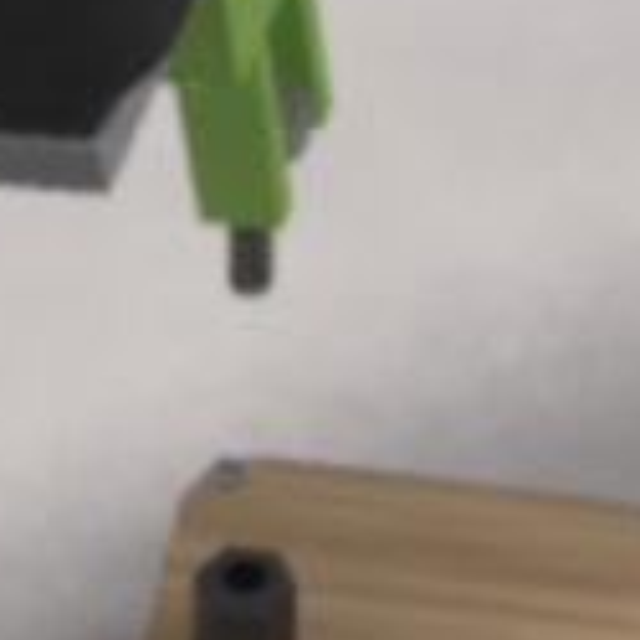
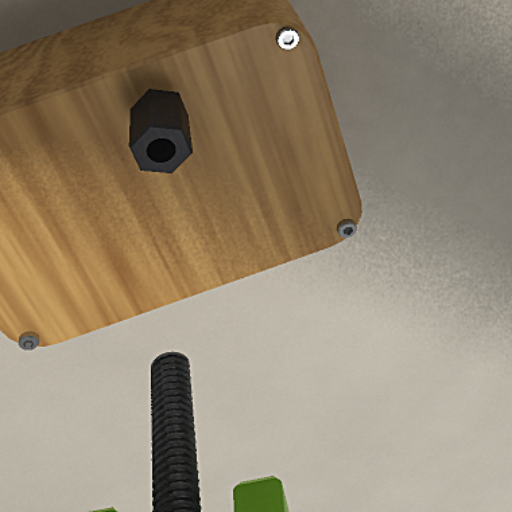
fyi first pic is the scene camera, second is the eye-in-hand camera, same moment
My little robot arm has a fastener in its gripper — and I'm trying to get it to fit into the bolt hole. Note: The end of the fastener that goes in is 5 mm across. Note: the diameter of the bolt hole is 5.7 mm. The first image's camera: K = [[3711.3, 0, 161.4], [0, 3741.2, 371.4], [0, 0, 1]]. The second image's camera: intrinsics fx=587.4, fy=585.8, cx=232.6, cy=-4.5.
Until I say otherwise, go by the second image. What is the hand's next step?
It's lined up and straight, so push it straight in.
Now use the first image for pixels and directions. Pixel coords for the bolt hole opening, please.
(244, 577)
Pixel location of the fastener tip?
(250, 284)
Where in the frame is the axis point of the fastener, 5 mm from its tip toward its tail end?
(251, 248)
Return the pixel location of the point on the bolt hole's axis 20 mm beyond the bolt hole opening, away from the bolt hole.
(247, 449)
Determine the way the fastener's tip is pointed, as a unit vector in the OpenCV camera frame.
[0.00, 0.76, 0.65]
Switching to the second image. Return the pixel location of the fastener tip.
(170, 364)
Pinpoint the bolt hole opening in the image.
(161, 150)
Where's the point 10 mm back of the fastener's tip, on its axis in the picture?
(174, 450)
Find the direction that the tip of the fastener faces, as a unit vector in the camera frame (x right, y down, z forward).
[-0.14, -0.36, 0.92]
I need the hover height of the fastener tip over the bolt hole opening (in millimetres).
44.2
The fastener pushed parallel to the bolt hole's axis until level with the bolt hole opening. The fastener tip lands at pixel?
(160, 150)
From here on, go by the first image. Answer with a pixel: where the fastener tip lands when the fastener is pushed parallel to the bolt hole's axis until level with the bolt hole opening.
(244, 577)
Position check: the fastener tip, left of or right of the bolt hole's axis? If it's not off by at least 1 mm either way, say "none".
none
